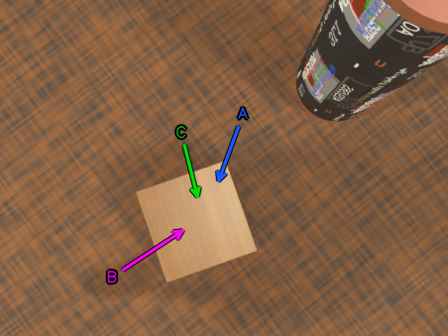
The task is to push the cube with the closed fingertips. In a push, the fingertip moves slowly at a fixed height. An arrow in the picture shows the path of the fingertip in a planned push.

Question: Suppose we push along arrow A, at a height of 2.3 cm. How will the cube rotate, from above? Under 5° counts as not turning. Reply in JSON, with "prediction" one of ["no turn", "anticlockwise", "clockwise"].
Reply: {"prediction": "no turn"}
